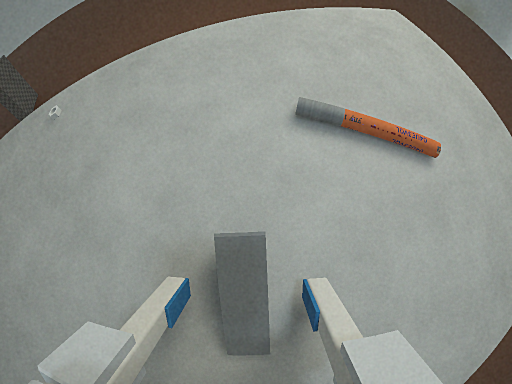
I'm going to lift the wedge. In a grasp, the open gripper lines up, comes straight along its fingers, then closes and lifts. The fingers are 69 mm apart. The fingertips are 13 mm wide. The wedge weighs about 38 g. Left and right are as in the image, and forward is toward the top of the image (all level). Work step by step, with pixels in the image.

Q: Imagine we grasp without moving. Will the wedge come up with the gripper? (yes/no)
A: Open fingertips: (190, 287) and (302, 288)
Their height above the table: 14 mm
Way in: clear.
The fingers overlap it by 8 mm from their tips.
Width at the pads: 27 mm
Once gripped, the pads press on it head-on.
Weight: about 38 g
Center of mass: (244, 283)
The pads can hold that.
Answer: yes
